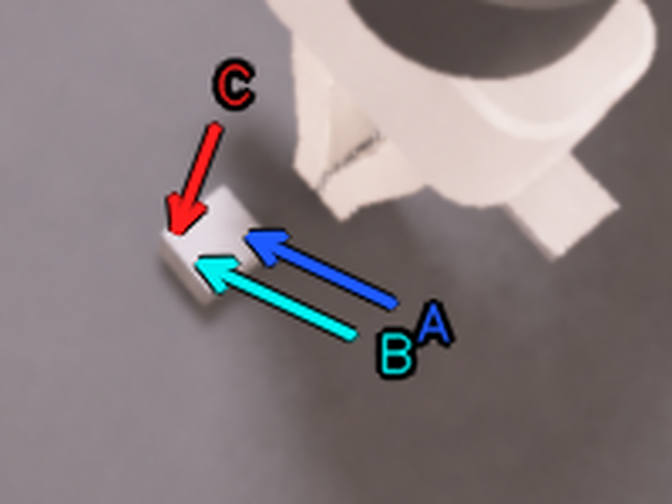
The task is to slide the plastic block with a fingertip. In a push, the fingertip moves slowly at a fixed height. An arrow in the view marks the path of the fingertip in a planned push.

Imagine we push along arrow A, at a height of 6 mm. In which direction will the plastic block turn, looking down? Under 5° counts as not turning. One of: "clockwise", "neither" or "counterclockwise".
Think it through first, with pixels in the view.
The push goes from [391, 303] to [252, 237].
In the view, it goes mostly left.
The center of mass is at [213, 246].
The push's line passes above the center of mass.
Pushing left, above the center of mass, turns it counterclockwise.
Answer: counterclockwise
